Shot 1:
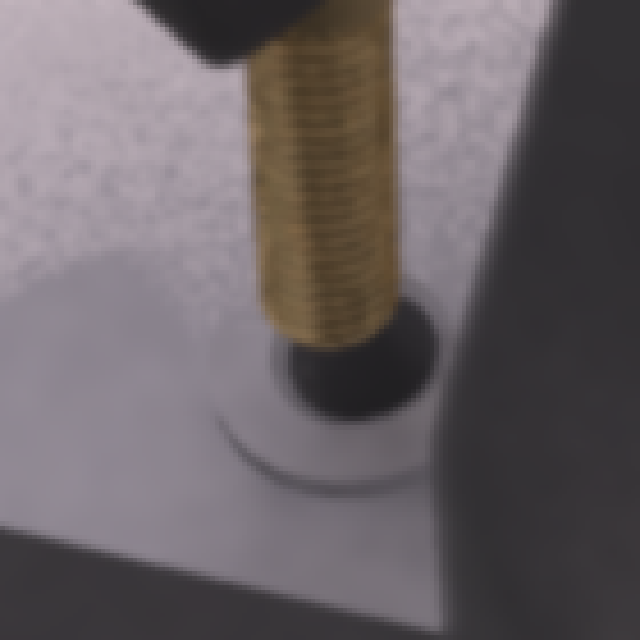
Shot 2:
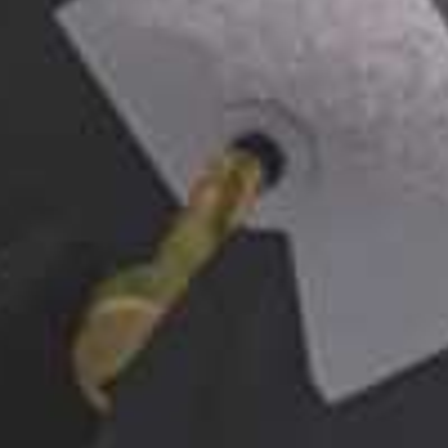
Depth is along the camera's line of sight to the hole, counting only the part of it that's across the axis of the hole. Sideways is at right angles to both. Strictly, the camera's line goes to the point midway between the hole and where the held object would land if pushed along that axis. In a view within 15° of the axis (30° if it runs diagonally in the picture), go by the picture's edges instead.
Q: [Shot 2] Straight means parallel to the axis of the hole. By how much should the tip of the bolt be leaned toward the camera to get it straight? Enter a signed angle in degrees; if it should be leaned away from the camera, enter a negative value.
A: 6°
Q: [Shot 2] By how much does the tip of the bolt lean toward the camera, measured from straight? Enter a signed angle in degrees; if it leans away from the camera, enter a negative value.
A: -6°
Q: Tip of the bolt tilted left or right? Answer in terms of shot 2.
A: Left
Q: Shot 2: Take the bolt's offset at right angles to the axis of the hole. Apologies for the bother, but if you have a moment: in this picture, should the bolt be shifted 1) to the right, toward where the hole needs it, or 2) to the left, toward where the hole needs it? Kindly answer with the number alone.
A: 1
